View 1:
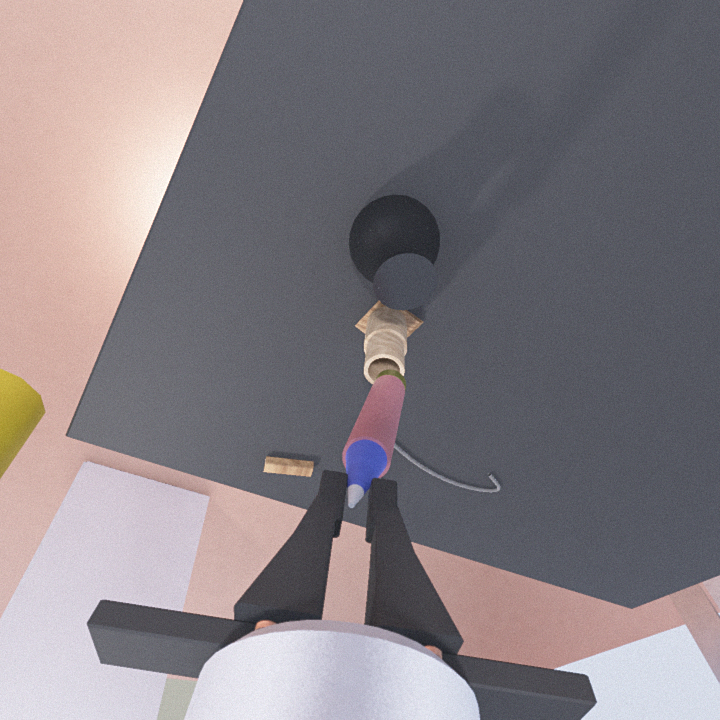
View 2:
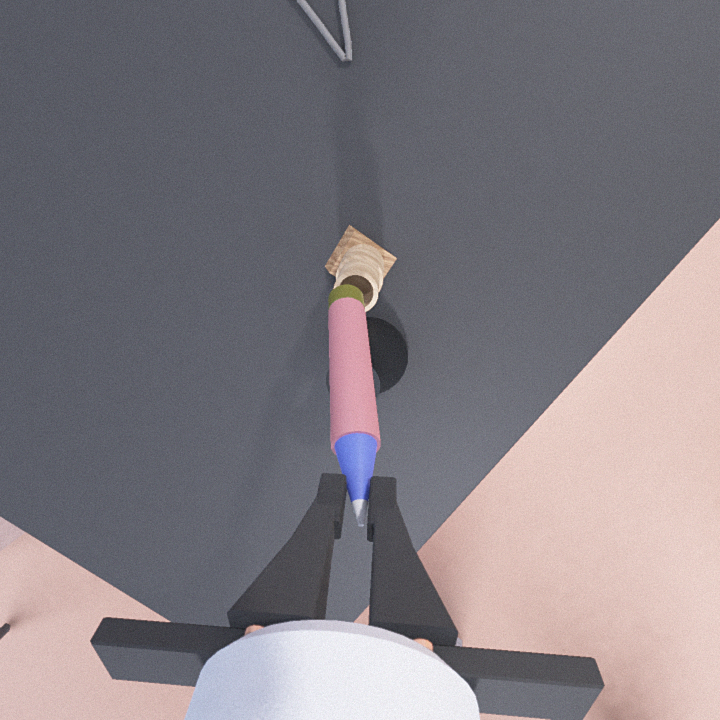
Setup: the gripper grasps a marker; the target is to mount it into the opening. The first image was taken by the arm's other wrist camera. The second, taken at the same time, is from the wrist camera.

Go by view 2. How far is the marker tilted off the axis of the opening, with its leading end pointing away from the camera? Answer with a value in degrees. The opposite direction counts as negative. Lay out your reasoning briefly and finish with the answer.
Leading end at (345, 298)
50 mm back along its center line: (350, 364)
If it were straight, that would be at (334, 335)
The difference has a component of 26.3 px away from the camera
At about 2.04 px/mm, that's 26.3 / 2.04 = 12.9 mm
Its tail end leans asin(12.9 / 50) = 15° that way, so its leading end points toward the camera
=> -15
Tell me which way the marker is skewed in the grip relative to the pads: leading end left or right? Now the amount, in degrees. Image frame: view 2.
Left, 8°
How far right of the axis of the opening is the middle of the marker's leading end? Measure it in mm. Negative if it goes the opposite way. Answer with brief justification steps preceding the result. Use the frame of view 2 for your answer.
Leading end at (345, 298), opening at (355, 292)
Gap along the axis ≈ 11.5 mm
Pushed straight in, it lands at (347, 291)
Its miss has a component of 7.8 px left
Scale that way ≈ 1.8 px/mm
Offset = 7.8 / 1.8 = 4.3 mm
=> -4.3
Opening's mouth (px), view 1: (384, 371)
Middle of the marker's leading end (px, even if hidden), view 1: (390, 384)
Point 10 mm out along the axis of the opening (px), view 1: (383, 380)
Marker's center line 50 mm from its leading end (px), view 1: (380, 416)
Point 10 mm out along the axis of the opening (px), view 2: (354, 298)
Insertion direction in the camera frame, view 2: [0.07, -0.45, 0.89]
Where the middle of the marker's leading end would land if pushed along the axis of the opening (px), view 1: (390, 372)
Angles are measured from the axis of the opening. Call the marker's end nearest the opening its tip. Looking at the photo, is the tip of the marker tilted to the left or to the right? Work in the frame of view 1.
To the right.
